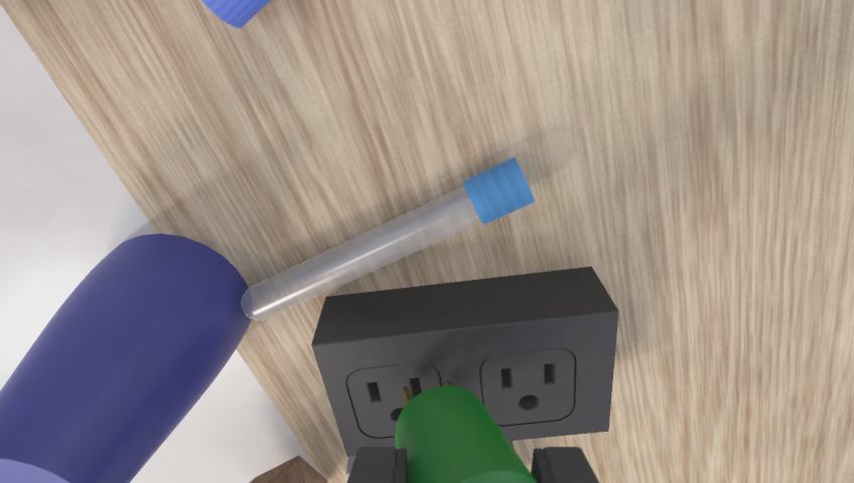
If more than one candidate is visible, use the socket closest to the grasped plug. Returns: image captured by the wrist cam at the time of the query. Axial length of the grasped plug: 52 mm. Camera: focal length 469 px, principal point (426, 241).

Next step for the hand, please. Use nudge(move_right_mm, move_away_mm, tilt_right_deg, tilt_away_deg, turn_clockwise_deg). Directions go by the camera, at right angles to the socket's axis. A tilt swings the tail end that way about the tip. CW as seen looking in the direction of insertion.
nudge(-8.9, 3.1, -12, 19, -7)
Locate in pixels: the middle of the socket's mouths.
(397, 402)
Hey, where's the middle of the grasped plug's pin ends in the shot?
(427, 409)
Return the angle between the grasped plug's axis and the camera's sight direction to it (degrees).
32°
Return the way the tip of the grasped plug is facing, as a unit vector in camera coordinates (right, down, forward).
[-0.23, -0.16, 0.96]
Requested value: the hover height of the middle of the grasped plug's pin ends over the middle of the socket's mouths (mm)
5.2 mm
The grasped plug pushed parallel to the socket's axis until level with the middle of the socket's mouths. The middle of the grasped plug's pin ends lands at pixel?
(427, 395)
